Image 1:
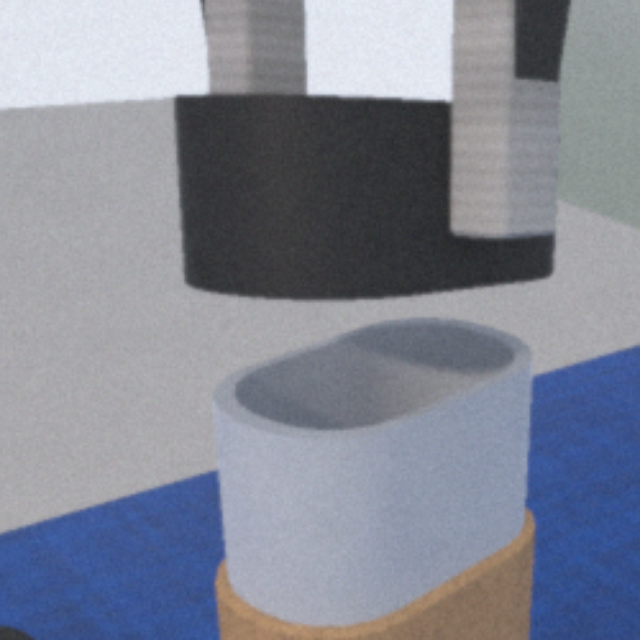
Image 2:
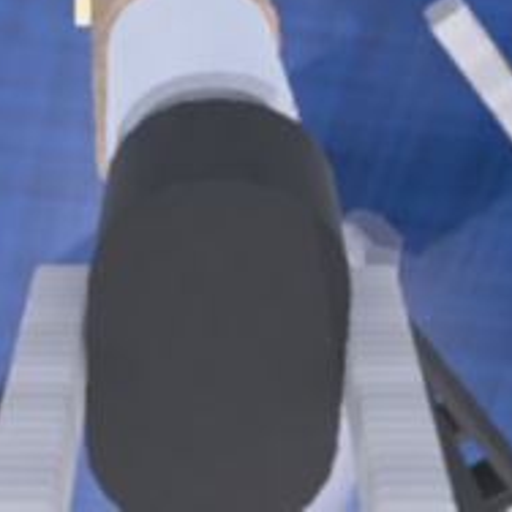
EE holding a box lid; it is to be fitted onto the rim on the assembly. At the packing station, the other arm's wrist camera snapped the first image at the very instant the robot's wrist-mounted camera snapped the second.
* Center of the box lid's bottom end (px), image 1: [380, 277]
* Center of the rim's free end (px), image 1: [380, 370]
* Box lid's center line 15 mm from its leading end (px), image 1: [378, 137]
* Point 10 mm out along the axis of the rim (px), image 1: [379, 288]
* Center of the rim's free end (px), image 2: [204, 203]
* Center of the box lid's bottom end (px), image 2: [215, 263]
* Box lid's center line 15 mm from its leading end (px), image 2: [215, 345]
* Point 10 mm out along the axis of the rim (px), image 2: [214, 257]
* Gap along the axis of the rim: 11 mm
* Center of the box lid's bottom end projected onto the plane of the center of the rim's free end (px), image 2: [204, 203]
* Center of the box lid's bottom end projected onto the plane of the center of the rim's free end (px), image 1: [381, 370]
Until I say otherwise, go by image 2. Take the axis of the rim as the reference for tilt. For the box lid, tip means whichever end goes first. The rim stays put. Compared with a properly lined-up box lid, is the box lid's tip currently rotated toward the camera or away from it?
The tip is rotated 9° away from the camera.
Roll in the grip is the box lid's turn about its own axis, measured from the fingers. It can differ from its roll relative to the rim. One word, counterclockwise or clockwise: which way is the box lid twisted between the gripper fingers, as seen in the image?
clockwise
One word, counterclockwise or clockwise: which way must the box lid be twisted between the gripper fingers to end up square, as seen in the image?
counterclockwise
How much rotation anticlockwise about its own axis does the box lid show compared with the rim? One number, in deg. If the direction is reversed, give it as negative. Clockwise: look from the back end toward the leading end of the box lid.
0
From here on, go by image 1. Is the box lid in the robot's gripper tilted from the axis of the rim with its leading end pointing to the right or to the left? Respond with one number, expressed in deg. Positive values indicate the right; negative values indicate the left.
0
